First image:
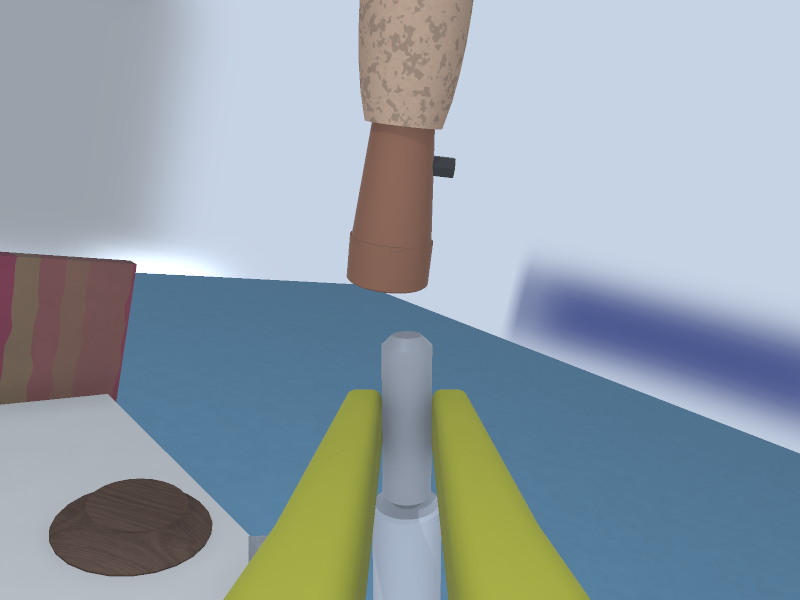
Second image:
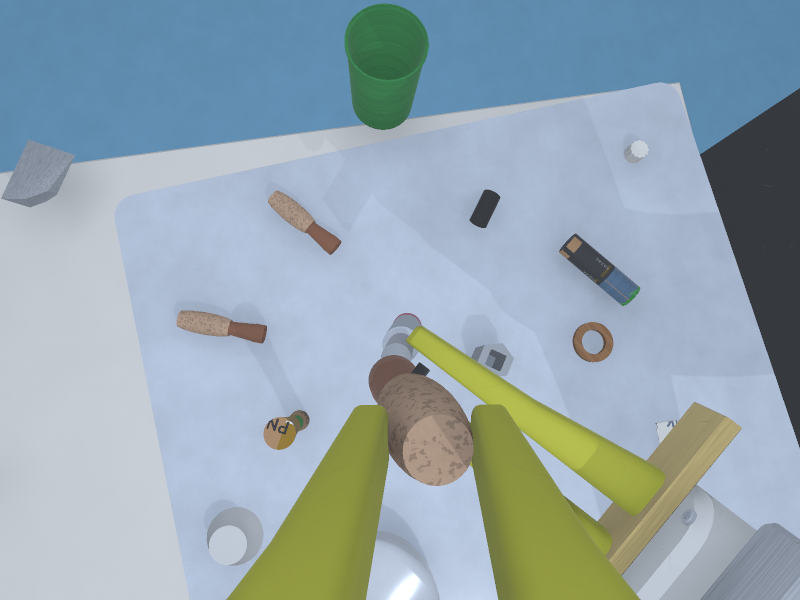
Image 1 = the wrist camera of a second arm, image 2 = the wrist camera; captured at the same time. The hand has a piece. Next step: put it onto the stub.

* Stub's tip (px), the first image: (406, 334)
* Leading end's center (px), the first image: (387, 280)
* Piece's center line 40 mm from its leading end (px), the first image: (412, 40)
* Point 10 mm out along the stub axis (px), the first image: (406, 282)
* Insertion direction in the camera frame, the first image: [0.00, 0.98, 0.18]
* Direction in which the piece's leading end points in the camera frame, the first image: [-0.11, 0.94, 0.32]
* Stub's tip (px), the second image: (395, 359)
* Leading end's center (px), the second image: (393, 379)
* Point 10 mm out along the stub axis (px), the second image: (393, 364)
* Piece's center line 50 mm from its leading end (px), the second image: (422, 425)
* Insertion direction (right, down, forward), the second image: [0.04, -0.04, 1.00]
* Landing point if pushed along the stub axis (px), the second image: (395, 373)
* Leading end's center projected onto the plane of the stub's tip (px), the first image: (387, 338)
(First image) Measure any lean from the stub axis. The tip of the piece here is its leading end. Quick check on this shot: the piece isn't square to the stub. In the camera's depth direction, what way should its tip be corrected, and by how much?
Toward the camera, 8.3°
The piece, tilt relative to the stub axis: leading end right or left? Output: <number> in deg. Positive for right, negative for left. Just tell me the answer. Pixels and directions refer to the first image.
-6.2
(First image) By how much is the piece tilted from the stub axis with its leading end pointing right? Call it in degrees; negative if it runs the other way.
-6.2
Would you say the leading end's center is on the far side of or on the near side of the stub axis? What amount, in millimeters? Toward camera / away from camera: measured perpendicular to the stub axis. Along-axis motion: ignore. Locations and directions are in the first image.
Near side, 2.5 mm
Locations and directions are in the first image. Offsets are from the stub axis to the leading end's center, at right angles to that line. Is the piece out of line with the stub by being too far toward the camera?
Yes
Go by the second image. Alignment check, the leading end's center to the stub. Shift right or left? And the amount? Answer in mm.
Right, 0.1 mm
